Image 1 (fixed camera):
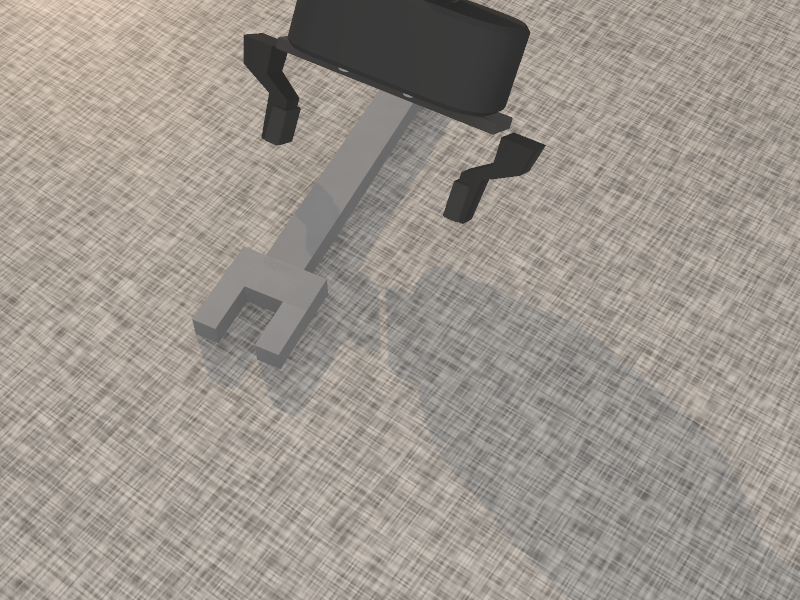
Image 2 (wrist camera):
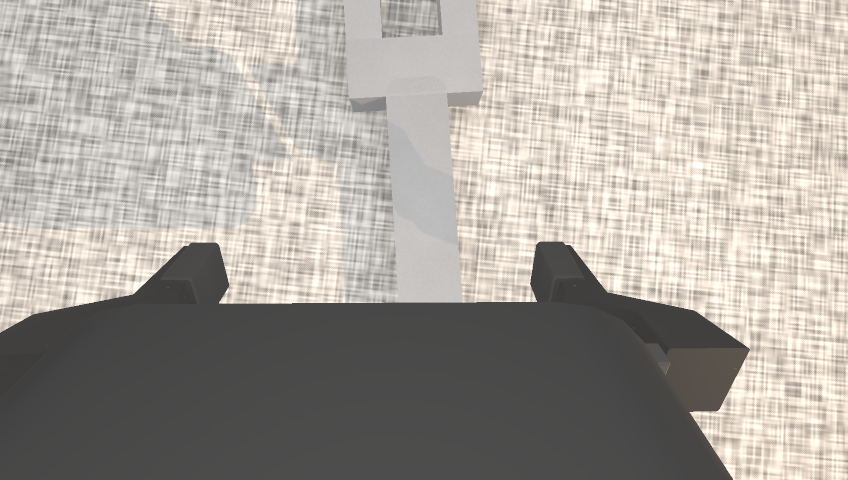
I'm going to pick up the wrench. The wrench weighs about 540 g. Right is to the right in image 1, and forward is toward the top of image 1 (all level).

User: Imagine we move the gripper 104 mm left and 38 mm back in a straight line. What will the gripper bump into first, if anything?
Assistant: Nothing
